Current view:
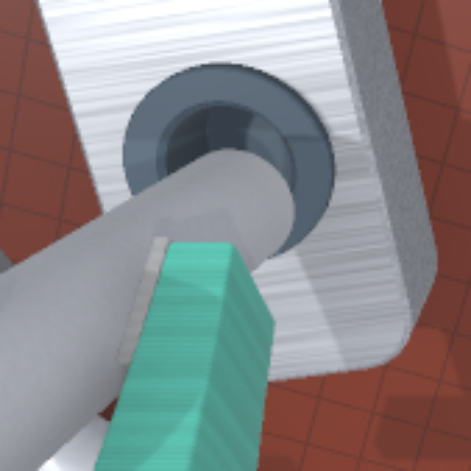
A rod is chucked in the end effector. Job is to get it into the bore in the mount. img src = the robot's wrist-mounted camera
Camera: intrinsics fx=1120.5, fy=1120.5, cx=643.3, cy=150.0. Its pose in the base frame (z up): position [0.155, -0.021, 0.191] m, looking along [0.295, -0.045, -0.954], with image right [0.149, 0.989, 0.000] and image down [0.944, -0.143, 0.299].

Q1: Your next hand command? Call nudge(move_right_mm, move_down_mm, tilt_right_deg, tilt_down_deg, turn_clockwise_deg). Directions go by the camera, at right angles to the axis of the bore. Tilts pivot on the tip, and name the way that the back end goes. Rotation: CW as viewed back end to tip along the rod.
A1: nudge(-6.1, -1.3, 2, 3, 0)
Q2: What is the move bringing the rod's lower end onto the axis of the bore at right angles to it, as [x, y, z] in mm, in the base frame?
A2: [-2.2, -5.8, 0.0]
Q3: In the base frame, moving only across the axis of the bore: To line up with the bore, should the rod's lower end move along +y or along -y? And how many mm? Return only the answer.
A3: -y, 5.8 mm
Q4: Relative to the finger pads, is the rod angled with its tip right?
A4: yes
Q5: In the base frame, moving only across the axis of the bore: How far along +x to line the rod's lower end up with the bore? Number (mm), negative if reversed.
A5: -2.2
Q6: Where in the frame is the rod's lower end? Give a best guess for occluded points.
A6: (237, 205)
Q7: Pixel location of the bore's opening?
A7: (226, 168)
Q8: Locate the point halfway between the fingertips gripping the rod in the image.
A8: (104, 277)
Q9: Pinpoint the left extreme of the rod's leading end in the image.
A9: (185, 204)
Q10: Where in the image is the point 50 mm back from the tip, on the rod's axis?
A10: (40, 350)
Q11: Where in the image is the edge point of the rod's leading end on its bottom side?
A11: (242, 255)
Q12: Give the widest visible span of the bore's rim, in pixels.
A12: 130 px
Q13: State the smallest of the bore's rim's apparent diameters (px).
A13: 114 px
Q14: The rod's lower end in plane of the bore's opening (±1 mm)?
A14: no
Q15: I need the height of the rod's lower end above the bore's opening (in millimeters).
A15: 12.8 mm
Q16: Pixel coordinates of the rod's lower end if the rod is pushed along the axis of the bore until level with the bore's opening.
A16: (266, 176)
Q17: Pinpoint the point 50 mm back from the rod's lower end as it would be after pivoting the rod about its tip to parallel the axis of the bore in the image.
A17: (64, 377)
